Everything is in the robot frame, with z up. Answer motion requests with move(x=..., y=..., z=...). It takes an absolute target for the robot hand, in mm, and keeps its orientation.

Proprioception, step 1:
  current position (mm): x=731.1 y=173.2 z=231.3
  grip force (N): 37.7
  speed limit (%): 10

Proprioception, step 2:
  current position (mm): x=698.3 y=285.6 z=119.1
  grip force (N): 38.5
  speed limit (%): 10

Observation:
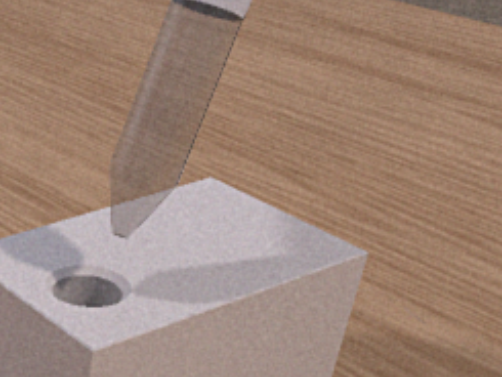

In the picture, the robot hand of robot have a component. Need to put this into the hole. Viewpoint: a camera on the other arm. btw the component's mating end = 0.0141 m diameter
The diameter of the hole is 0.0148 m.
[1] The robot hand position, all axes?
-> x=698.3 y=285.6 z=119.1

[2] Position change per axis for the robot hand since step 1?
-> x=-32.8 y=112.4 z=-112.2

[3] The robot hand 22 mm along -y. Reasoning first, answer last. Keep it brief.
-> Now at x=698.3 y=285.6 z=119.1
Move by x=0.0 y=-22.0 z=0.0
x: 698.3 + 0.0 = 698.3
y: 285.6 - 22.0 = 263.6
z: 119.1 + 0.0 = 119.1
Answer: move(x=698.3, y=263.6, z=119.1)
